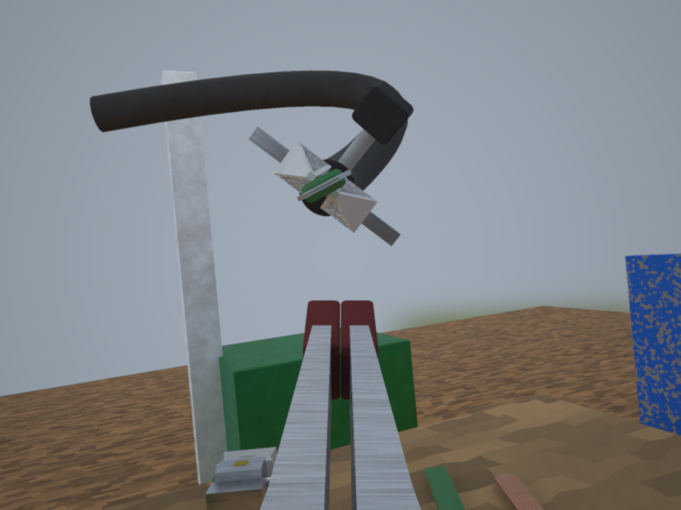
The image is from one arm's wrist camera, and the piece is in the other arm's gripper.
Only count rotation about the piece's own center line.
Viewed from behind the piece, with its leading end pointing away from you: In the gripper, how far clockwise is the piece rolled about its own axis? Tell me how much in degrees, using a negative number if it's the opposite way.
-26
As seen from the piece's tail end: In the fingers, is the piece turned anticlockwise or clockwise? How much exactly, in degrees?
Anticlockwise, 26°
